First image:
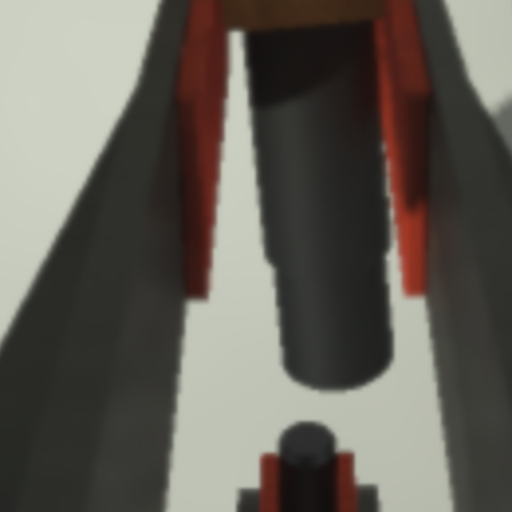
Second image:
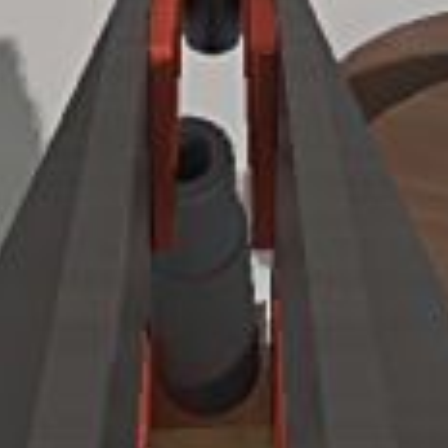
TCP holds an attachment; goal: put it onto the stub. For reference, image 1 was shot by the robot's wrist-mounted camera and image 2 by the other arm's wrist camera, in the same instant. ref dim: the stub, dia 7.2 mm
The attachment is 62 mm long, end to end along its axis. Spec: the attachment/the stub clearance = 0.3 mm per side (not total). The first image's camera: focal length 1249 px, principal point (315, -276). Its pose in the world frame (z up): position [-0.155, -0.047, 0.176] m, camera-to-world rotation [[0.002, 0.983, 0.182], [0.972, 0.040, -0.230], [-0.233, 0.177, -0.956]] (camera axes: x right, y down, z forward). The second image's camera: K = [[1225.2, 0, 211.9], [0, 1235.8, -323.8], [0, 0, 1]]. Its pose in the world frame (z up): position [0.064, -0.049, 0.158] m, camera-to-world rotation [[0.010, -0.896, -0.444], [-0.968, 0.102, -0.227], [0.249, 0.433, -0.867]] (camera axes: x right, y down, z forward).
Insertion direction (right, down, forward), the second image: [0.00, -0.91, -0.41]
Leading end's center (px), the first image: (338, 356)
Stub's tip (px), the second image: (212, 40)
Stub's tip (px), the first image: (307, 437)
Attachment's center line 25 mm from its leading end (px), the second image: (198, 282)
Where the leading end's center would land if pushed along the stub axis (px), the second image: (180, 63)
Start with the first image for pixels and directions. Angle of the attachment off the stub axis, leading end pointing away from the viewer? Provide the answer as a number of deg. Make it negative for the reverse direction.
-6
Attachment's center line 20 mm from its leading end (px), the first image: (323, 193)
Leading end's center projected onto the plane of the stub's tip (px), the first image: (339, 463)
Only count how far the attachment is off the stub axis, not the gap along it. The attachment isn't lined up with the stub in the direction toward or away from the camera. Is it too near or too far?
Too near
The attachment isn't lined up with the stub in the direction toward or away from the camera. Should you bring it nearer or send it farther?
Farther
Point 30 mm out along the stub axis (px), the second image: (212, 221)
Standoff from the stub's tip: 14.6 mm
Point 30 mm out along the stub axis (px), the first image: (303, 218)
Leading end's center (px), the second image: (182, 156)
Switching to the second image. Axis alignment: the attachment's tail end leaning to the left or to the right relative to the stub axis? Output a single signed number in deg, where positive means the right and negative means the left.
4
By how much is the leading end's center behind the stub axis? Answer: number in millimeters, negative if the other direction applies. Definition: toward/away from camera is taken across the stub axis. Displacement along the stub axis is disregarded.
-4.0
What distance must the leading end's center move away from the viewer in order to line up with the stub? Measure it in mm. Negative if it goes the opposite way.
4.0
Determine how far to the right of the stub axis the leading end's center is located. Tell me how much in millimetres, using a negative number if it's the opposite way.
-3.8
